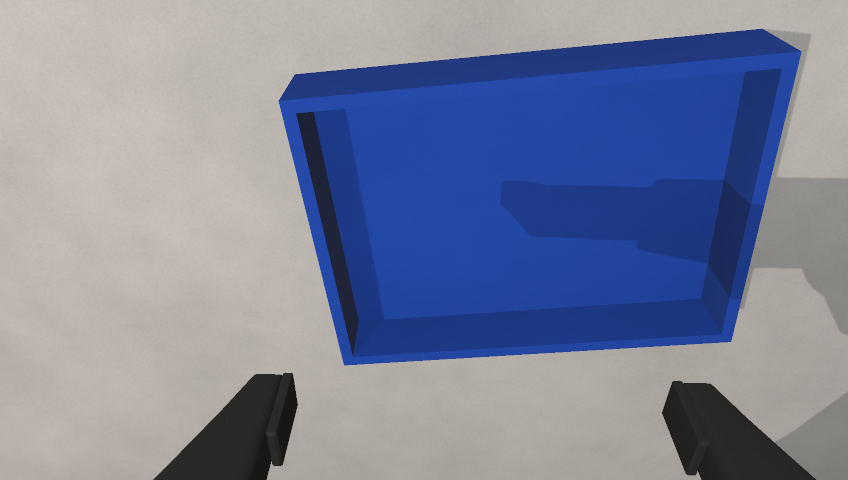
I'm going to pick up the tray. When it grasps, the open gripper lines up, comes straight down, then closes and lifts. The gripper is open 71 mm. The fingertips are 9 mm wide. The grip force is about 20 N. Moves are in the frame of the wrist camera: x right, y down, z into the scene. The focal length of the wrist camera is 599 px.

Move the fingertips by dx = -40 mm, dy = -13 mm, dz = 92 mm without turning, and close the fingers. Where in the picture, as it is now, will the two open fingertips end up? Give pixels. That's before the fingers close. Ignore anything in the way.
(237, 283) and (443, 287)

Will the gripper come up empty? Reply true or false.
false

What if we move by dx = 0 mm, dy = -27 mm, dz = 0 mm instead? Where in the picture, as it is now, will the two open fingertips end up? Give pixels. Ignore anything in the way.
(295, 246) and (666, 252)
